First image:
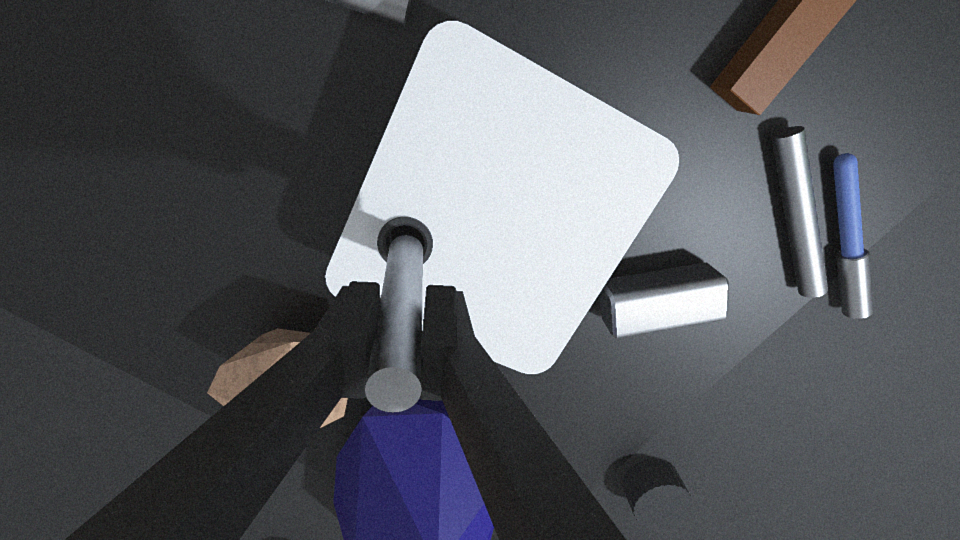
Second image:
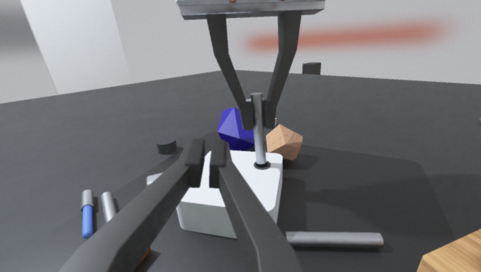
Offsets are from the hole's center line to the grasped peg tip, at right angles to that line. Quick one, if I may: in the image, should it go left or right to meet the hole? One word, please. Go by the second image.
right
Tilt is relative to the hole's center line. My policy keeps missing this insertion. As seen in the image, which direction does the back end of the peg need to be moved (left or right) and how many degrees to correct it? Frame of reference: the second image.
Right, 2 degrees
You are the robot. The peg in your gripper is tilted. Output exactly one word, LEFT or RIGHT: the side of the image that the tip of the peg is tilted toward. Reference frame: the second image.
RIGHT
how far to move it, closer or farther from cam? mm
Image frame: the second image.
closer, 1.0 mm
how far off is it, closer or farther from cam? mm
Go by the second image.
farther, 1.0 mm
